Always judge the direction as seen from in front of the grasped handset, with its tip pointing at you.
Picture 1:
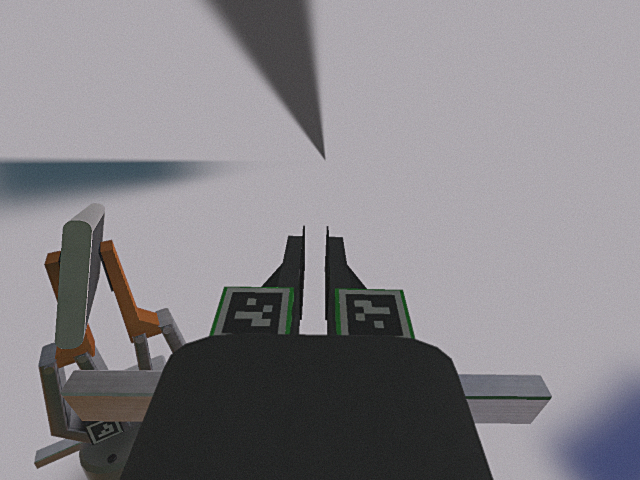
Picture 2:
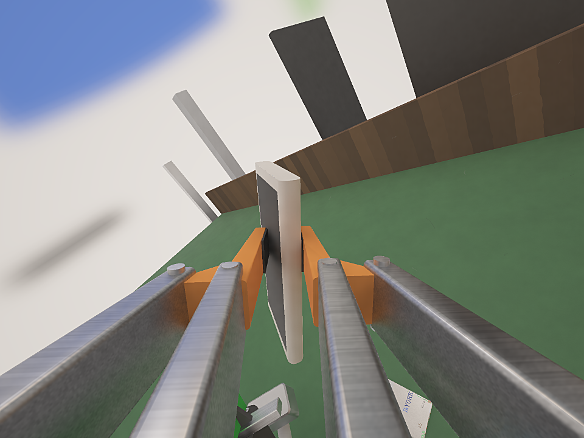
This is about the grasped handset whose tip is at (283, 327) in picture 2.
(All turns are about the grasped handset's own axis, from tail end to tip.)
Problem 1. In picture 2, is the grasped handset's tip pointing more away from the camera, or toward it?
Away

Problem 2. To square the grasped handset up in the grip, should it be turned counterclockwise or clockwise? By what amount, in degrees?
18° counterclockwise

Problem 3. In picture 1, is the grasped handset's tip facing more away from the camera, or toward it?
Toward

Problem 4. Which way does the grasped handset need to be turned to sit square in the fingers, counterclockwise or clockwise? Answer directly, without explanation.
Counterclockwise
